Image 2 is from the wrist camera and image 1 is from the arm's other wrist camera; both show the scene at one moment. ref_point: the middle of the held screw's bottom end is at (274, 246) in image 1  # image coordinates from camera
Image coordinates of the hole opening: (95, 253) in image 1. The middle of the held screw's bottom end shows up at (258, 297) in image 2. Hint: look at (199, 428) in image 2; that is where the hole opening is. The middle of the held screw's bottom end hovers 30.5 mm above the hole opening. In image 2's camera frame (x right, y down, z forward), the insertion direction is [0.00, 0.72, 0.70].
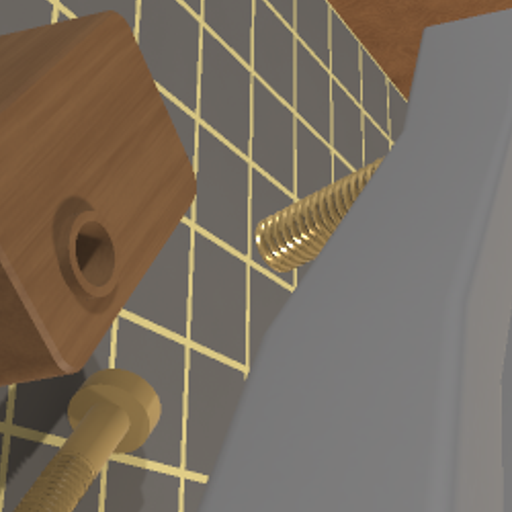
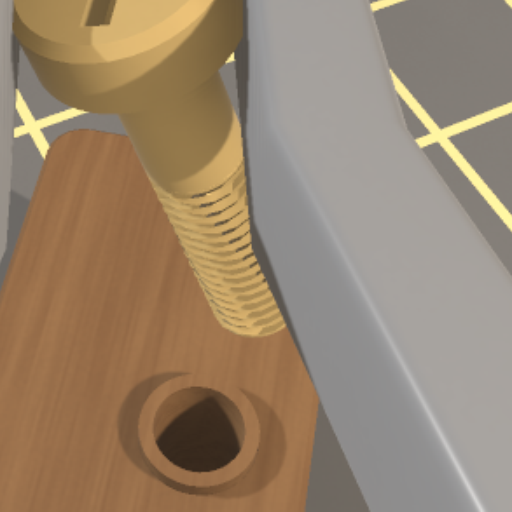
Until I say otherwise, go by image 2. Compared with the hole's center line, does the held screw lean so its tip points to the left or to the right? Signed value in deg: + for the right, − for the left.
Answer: 18

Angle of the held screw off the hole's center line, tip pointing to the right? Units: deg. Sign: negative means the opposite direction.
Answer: 18

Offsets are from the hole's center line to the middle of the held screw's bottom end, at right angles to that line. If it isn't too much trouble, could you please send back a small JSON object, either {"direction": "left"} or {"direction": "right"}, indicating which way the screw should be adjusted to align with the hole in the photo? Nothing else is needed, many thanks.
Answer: {"direction": "left"}

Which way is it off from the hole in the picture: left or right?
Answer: Right
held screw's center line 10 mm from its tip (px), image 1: (321, 222)
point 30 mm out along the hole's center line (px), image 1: (261, 221)
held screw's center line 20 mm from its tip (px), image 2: (209, 185)
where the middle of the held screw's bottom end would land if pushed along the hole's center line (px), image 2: (239, 438)
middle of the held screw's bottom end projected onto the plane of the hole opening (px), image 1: (107, 278)
